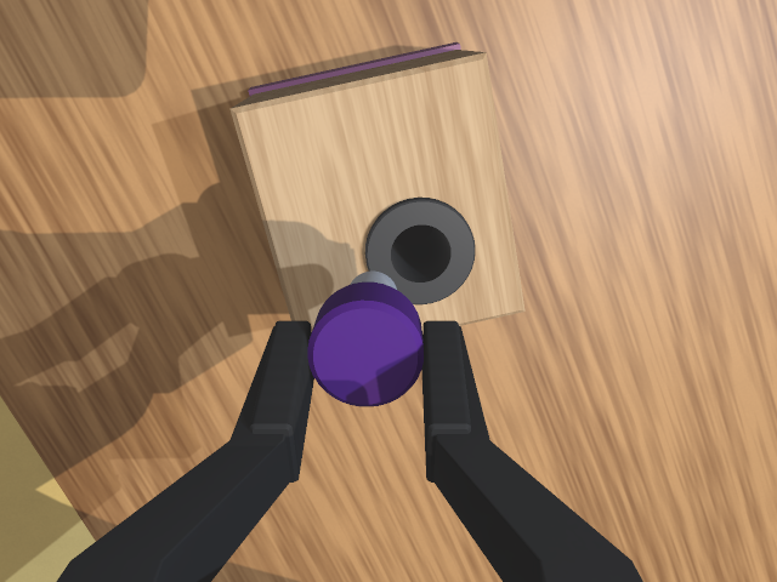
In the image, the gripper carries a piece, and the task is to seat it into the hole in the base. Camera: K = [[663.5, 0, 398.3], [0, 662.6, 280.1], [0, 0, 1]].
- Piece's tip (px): (372, 294)
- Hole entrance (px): (421, 254)
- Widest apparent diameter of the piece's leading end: 50 px
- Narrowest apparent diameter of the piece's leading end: 47 px
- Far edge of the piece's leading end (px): (378, 317)
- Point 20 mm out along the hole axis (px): (432, 284)
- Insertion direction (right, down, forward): [-0.08, -0.34, 0.94]
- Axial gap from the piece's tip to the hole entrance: 18 mm
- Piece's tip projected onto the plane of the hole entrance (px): (369, 265)
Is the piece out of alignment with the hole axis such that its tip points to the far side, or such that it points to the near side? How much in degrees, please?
Far side, 3°
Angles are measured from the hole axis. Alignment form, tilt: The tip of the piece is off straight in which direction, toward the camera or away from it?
The tip is off straight by 3° away from the camera.
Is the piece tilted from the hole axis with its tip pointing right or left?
Right
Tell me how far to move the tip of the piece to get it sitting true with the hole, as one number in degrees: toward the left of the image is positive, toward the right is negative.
4°
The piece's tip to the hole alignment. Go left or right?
Right
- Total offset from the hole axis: 12 mm
